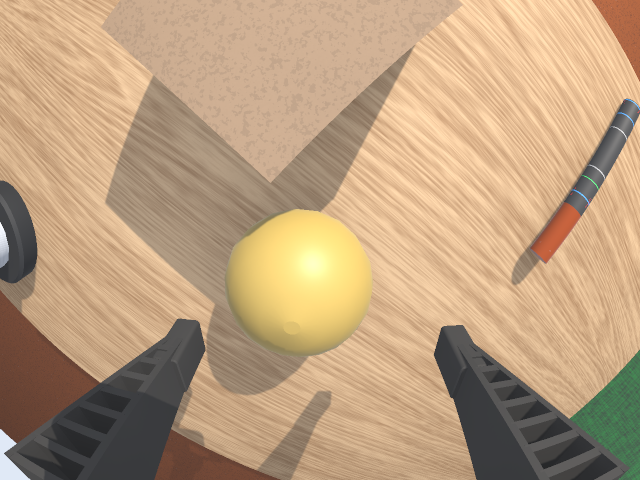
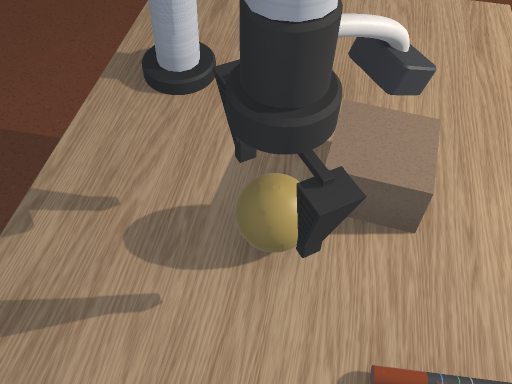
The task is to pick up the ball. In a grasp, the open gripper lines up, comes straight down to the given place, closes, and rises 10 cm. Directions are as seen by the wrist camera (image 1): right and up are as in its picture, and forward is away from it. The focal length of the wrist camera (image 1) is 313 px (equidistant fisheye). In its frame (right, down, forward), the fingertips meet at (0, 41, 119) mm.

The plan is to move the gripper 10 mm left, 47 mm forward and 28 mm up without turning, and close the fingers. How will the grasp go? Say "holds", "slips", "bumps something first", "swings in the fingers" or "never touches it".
holds

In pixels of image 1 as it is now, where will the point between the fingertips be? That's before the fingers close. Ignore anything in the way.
(301, 264)

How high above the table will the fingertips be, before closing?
16 mm
